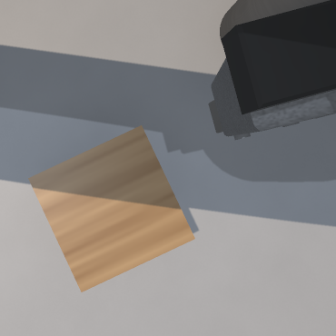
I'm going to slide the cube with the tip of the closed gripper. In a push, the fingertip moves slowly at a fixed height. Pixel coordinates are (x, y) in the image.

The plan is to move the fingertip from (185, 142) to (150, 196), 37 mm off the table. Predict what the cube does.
It slides, and turns clockwise by about 10° (seen from above).
